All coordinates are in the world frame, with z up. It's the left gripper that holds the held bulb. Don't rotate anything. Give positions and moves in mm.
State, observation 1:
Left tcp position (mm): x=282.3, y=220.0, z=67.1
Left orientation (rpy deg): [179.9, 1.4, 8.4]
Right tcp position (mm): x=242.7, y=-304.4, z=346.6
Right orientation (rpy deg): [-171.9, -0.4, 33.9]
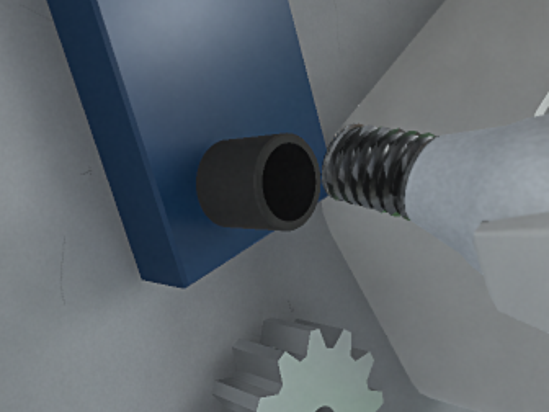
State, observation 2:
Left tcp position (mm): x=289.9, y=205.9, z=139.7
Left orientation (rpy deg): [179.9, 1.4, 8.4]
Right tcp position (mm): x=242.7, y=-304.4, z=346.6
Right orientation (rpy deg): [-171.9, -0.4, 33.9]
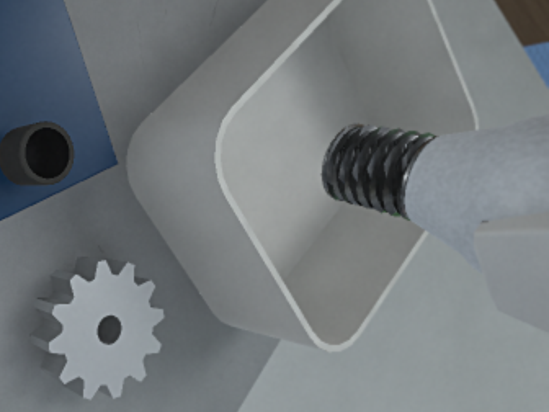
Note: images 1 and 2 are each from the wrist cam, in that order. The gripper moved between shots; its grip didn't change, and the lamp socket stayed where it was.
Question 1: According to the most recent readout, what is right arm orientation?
[-171.9, -0.4, 33.9]

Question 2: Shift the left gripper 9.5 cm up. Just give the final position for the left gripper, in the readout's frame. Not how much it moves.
x=289.9, y=205.9, z=234.7
